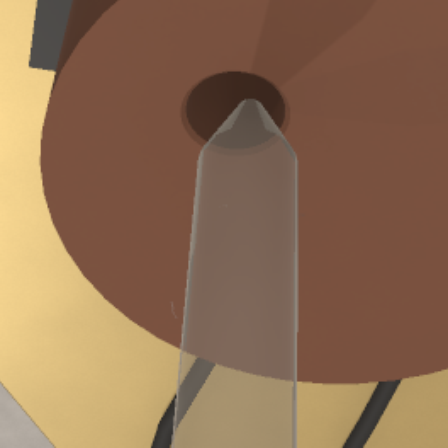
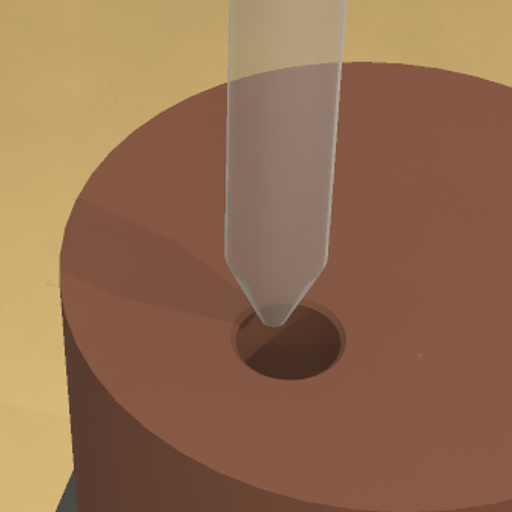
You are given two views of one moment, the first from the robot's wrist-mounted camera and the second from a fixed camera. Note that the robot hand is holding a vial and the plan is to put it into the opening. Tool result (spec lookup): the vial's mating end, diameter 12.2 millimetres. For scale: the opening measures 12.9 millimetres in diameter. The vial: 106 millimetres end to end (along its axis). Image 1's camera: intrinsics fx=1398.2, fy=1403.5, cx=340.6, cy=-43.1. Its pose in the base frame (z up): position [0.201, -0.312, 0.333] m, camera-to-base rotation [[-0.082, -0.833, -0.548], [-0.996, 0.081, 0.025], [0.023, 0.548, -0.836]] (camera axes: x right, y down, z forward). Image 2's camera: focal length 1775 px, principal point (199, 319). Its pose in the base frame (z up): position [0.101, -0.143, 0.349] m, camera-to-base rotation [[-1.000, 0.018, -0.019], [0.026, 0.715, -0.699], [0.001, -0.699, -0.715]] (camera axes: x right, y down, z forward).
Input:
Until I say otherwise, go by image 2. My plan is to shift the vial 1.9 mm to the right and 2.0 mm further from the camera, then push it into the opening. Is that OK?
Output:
Not yet. That move goes the wrong way. Move the vial 1.9 mm to the right and 2.0 mm nearer to the camera. Then guide it straight in.

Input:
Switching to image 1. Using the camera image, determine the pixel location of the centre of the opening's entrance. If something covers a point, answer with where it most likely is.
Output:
(235, 114)

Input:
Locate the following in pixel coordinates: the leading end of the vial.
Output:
(250, 108)

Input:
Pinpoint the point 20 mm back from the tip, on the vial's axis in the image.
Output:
(245, 218)

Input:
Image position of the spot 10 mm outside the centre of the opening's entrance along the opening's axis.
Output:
(232, 166)

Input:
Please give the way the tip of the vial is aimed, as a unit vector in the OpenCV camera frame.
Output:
[-0.02, -0.55, 0.84]

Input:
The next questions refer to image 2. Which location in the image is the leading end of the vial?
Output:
(273, 318)

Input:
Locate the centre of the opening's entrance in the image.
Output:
(288, 337)

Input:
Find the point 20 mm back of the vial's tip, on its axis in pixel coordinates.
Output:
(278, 195)

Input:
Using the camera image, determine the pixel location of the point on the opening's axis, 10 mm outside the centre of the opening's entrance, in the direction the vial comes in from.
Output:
(291, 278)

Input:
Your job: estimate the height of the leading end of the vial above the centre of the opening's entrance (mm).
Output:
1.1

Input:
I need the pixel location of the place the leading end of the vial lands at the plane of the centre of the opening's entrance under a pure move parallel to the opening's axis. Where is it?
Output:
(273, 324)

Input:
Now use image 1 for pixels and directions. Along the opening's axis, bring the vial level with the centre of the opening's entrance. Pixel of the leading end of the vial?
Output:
(250, 102)
